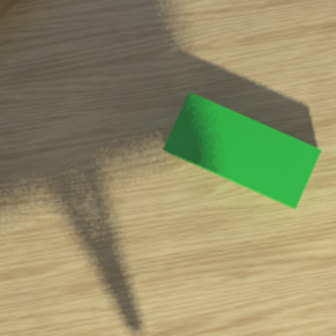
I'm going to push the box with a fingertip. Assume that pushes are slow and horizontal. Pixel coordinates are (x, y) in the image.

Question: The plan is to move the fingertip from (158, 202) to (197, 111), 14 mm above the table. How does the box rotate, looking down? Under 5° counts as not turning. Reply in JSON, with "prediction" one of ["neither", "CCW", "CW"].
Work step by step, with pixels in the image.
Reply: In the image, it goes mostly up.
The center of mass is at (242, 151).
The push's line passes left of the center of mass.
Pushing up, left of the center of mass, turns it clockwise.
Answer: {"prediction": "CW"}
